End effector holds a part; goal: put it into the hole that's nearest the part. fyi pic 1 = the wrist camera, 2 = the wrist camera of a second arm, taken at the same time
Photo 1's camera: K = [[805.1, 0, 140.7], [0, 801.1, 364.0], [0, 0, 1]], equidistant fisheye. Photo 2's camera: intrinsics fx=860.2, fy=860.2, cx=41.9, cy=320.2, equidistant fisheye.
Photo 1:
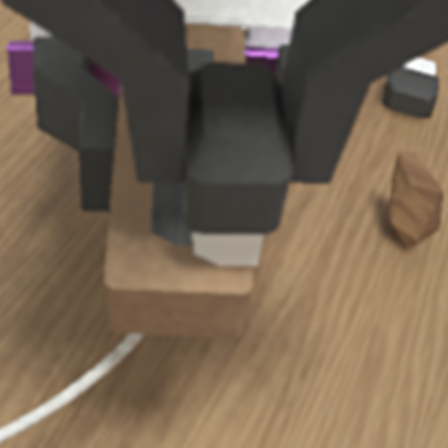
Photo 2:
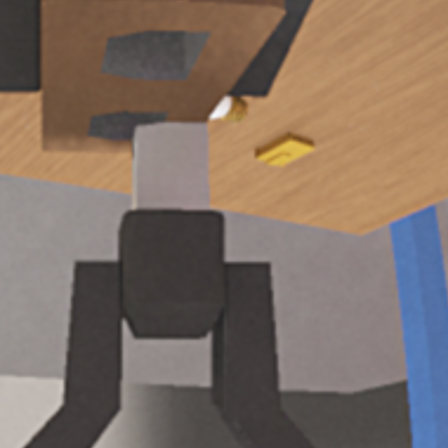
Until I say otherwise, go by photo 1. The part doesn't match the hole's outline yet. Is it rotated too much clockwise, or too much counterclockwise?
It's rotated too much counterclockwise.
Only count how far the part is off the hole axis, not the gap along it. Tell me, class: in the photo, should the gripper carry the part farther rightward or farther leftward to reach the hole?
It should carry it farther leftward.
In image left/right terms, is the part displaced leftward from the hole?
No
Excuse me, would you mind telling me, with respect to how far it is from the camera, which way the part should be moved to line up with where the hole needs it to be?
Farther from the camera
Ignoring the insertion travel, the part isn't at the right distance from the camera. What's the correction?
Move it farther from the camera.
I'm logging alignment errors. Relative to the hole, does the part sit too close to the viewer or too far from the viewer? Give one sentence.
It sits too close to the viewer.
